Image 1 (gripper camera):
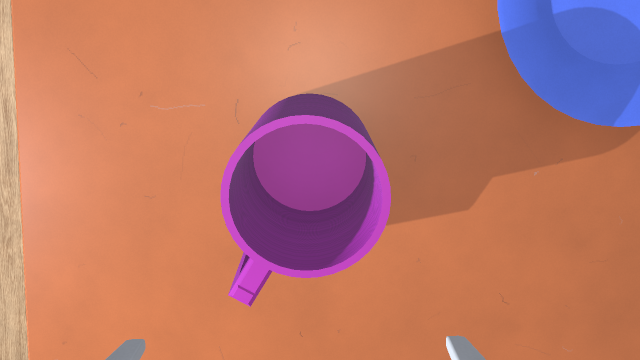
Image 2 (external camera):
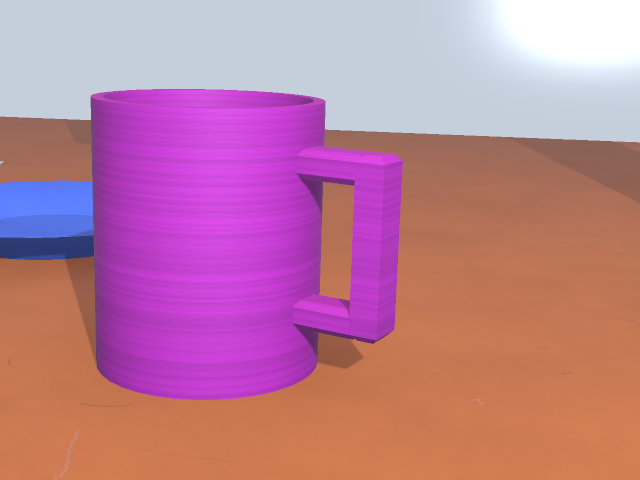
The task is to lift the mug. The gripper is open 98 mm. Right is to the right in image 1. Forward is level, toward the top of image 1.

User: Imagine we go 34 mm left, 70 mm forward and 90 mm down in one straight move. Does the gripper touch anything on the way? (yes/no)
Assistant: yes
